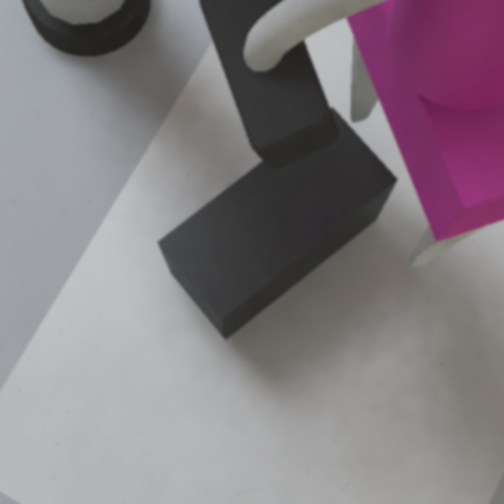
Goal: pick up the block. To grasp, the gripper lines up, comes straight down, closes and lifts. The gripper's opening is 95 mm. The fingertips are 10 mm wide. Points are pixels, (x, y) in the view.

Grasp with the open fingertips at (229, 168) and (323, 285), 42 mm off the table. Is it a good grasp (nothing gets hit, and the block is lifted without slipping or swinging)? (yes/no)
yes
